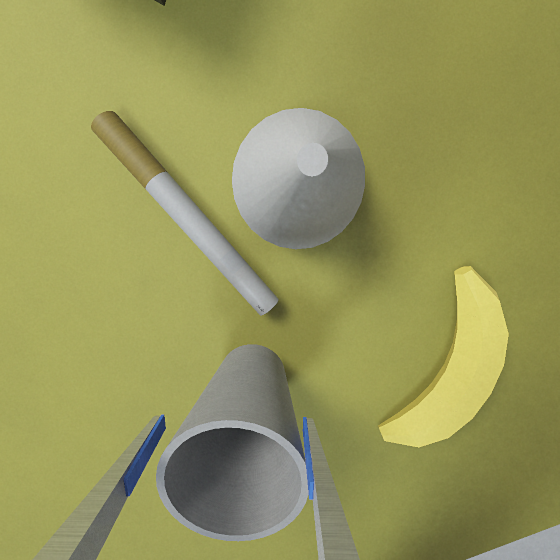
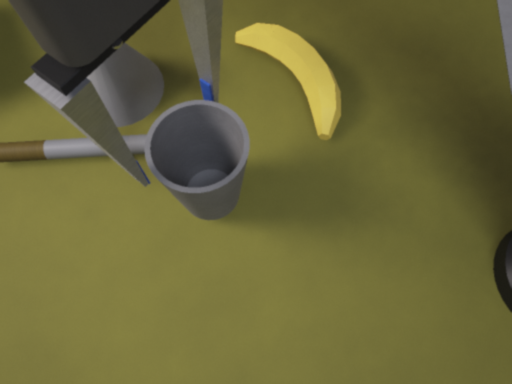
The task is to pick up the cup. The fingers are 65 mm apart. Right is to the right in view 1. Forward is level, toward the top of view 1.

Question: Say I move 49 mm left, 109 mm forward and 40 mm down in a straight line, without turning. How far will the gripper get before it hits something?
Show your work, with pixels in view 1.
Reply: Path of the gripper's tip: (234, 422) to (144, 186)
Height above the table: 67 mm to 27 mm
Nothing is in the way.
Answer: All the way
